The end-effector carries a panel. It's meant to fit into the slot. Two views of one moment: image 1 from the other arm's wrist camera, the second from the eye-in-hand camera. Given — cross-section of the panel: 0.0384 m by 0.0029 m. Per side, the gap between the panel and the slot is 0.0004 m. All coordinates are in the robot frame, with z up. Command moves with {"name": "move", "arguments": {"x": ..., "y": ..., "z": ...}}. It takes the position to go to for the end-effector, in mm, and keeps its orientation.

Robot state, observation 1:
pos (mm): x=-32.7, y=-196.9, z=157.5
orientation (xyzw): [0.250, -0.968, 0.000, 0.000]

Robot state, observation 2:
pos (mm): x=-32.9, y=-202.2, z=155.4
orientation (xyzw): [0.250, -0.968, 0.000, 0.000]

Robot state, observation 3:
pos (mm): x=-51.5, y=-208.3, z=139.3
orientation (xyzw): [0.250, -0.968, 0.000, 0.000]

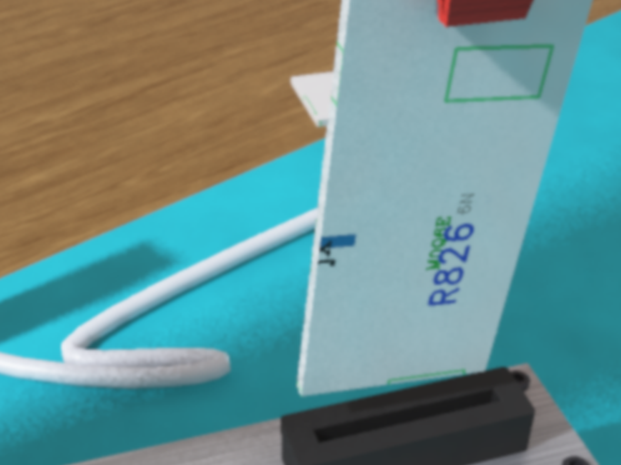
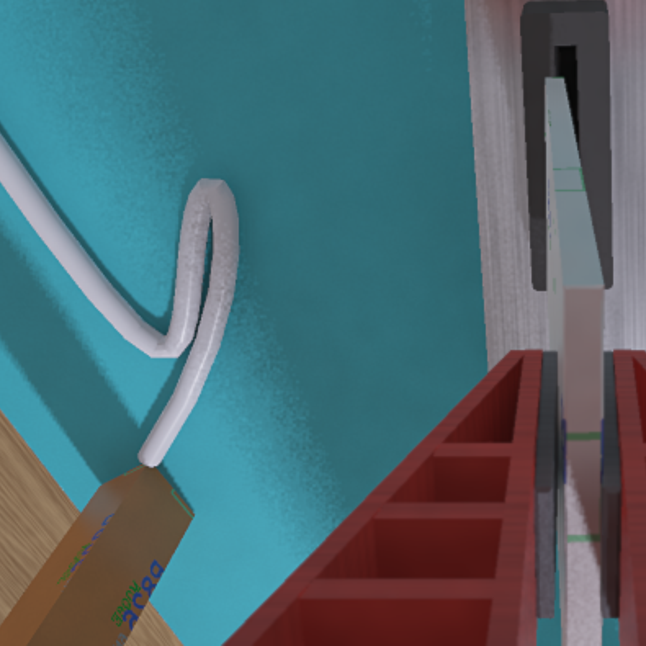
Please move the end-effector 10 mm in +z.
{"name": "move", "arguments": {"x": -51.5, "y": -208.3, "z": 149.3}}

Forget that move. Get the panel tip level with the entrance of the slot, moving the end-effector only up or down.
{"name": "move", "arguments": {"x": -51.5, "y": -208.3, "z": 130.7}}
